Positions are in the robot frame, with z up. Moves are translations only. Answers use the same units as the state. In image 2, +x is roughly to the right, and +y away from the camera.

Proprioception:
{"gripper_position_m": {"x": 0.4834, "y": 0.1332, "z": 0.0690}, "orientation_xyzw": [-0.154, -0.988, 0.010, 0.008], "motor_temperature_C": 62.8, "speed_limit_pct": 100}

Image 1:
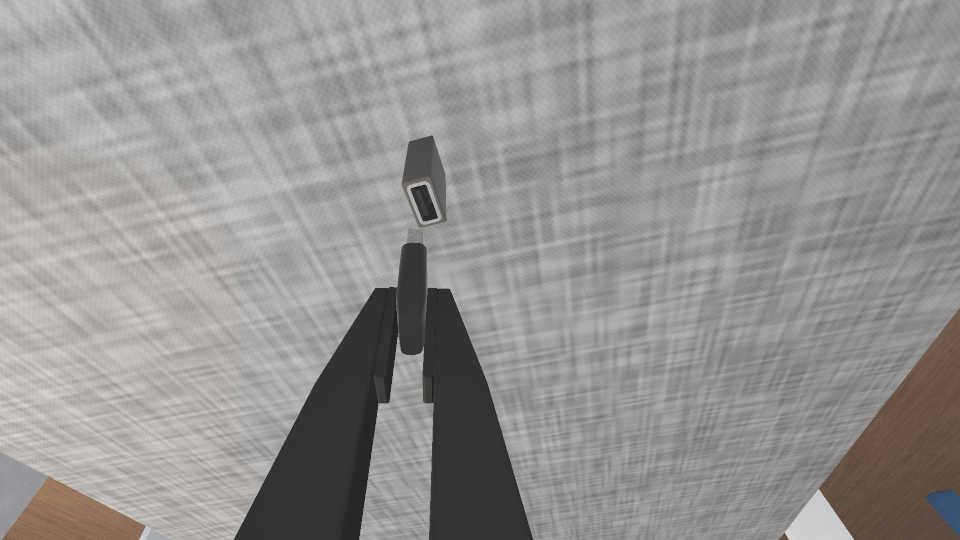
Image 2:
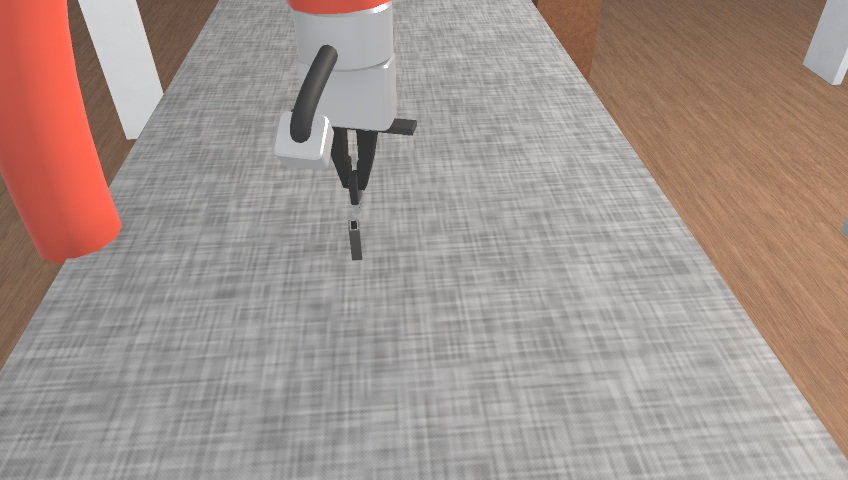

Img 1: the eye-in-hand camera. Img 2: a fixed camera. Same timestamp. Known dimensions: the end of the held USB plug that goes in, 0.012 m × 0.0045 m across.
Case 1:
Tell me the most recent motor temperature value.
62.8 C
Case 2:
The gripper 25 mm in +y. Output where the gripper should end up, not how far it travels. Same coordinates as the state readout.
{"x": 0.4834, "y": 0.1582, "z": 0.0690}
